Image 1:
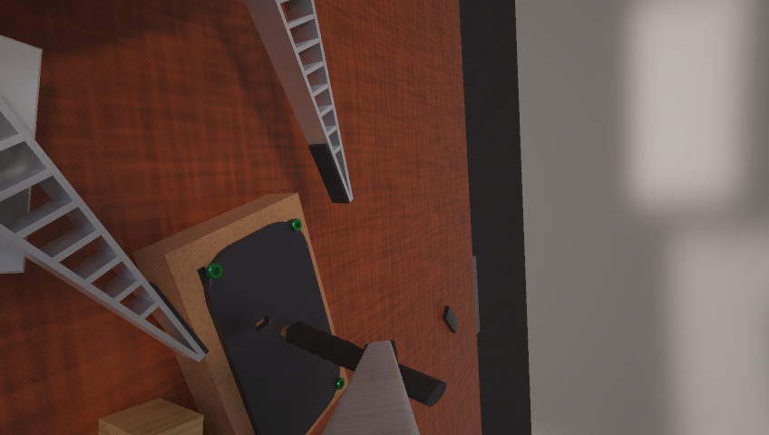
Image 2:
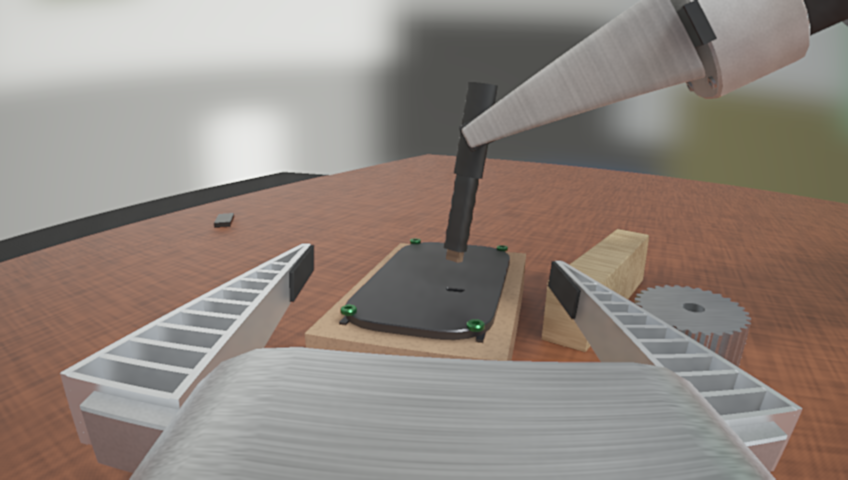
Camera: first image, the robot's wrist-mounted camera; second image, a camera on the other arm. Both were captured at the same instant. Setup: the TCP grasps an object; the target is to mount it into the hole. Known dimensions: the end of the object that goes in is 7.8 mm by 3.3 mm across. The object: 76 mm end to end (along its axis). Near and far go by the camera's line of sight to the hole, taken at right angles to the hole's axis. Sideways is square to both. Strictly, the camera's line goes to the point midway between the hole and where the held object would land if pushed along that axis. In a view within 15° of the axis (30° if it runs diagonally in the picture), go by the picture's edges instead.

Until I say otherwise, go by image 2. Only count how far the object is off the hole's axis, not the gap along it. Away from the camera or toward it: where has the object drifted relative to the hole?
Away from it
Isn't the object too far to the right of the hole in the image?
No
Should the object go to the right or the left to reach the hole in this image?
The right
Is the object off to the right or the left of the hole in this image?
The left
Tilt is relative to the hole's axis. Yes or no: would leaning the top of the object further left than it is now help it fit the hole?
yes
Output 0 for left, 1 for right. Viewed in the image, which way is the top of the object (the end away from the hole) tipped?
1
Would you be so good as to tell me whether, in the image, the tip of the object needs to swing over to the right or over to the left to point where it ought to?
It needs to swing 8.3° over to the right.
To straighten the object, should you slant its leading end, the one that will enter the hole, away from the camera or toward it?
away
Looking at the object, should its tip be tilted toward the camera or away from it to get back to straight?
away
